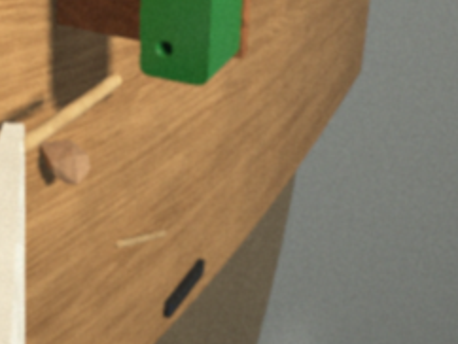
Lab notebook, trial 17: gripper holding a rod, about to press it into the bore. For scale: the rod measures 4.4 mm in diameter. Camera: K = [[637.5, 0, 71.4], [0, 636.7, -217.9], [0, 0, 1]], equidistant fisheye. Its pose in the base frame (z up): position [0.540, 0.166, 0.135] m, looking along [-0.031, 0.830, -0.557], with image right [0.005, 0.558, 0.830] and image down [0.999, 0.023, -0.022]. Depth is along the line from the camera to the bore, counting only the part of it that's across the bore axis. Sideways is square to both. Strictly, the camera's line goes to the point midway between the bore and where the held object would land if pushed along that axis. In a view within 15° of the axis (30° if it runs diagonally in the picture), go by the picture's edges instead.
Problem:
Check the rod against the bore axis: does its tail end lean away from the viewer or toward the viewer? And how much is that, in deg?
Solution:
1° toward
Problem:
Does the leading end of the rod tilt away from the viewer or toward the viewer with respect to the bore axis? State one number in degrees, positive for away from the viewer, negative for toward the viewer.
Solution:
+1
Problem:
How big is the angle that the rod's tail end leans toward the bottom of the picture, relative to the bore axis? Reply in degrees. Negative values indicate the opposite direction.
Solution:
+1
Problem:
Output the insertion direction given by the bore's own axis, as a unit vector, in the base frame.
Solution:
[0.00, 1.00, 0.00]
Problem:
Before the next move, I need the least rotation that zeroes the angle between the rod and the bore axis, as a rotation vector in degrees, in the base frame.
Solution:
[1, 0, 0]
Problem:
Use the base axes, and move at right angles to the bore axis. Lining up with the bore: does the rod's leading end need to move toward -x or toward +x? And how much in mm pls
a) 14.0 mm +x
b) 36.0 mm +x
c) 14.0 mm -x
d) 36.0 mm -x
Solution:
c
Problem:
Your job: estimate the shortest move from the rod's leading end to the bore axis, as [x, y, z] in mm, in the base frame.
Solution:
[-14.0, 0.0, 16.4]
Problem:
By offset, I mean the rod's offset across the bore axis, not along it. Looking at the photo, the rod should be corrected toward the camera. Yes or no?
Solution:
Yes
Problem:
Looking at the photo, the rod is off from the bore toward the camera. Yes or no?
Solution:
No
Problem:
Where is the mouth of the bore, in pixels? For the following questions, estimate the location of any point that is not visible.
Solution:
(164, 48)
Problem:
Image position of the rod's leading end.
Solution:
(115, 79)
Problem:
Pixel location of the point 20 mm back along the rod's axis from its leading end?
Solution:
(82, 104)
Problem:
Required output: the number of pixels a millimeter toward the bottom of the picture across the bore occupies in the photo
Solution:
3.3
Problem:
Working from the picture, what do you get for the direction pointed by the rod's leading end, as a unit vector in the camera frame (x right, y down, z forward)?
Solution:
[0.54, 0.02, 0.84]
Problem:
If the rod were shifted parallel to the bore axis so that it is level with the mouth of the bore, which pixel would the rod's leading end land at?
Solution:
(116, 79)
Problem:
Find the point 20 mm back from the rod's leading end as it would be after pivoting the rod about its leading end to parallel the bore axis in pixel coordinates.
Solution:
(80, 103)
